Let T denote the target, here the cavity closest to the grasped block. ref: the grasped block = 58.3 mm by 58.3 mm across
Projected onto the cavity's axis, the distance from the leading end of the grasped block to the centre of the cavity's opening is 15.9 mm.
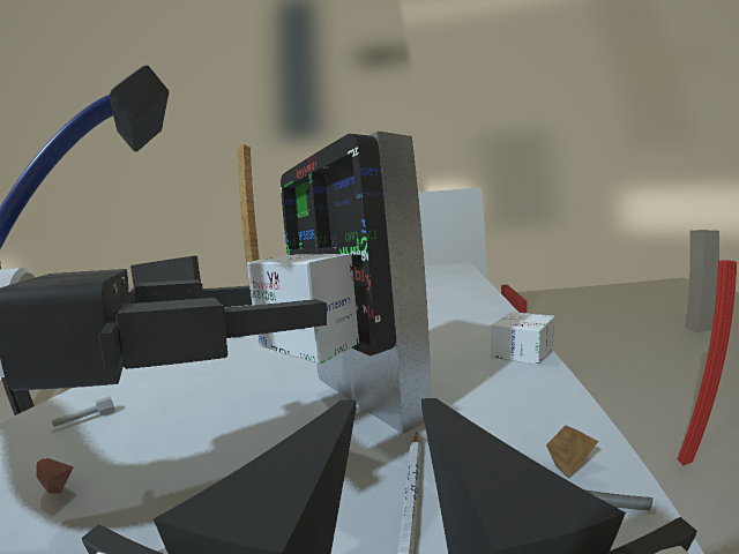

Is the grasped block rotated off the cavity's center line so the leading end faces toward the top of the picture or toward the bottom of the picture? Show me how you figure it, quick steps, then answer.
Leading end at (322, 296)
10 mm back along its center line: (312, 299)
If it were straight, that would be at (309, 298)
The difference has a component of 1.3 px toward the bottom of the picture
At about 1.5 px/mm, that's 1.3 / 1.5 = 0.9 mm
Its back end leans asin(0.9 / 10) = 5° that way, so its leading end points toward the top of the picture
Answer: Up
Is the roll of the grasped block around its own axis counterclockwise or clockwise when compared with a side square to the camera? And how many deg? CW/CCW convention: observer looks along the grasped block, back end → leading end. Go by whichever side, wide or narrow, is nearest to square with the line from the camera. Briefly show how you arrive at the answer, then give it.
Across its leading end, its midline runs from (318, 255) to (326, 334)
Square to the camera, that would run from (309, 257) to (335, 334)
So it's rolled about 17° clockwise
Answer: 17° clockwise
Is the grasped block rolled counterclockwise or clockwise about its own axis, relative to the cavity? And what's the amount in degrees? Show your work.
Across its leading end, its midline runs from (318, 255) to (326, 334)
Matched to the cavity, that would run from (316, 255) to (327, 335)
So it's rolled about 2° clockwise
Answer: 2° clockwise
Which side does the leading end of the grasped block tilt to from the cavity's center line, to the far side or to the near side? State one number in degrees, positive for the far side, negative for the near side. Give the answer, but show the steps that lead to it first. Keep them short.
Leading end at (322, 296)
10 mm back along its center line: (312, 299)
If it were straight, that would be at (309, 298)
The difference has a component of 2.0 px to the near side
At about 0.59 px/mm, that's 2.0 / 0.59 = 3.4 mm
Its back end leans asin(3.4 / 10) = 20° that way, so its leading end points to the far side
Answer: 20
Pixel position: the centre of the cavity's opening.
(342, 296)
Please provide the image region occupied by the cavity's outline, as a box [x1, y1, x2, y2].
[319, 254, 370, 345]
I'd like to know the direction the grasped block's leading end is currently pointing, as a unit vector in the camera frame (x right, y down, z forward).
[0.56, -0.18, 0.81]
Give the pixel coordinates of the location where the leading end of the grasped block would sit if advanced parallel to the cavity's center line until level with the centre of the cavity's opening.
(341, 292)
